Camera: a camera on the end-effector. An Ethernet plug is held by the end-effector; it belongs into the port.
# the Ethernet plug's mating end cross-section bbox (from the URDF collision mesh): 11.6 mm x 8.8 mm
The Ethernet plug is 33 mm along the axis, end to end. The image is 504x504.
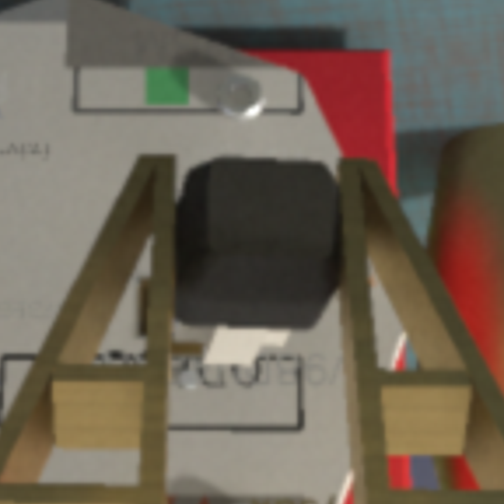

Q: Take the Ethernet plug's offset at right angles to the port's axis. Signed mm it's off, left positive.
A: -4.1 mm
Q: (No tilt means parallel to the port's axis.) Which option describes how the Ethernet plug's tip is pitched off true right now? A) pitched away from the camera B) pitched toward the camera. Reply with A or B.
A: A
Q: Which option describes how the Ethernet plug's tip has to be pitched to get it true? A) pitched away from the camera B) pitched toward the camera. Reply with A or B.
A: B
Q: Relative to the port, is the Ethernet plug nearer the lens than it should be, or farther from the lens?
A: Nearer
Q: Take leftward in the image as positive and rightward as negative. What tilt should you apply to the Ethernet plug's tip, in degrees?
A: -7°
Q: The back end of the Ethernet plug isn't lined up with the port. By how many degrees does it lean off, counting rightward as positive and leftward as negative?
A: +7°
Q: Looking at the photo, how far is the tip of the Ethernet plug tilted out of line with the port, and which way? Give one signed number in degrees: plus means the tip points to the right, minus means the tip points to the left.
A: -7°
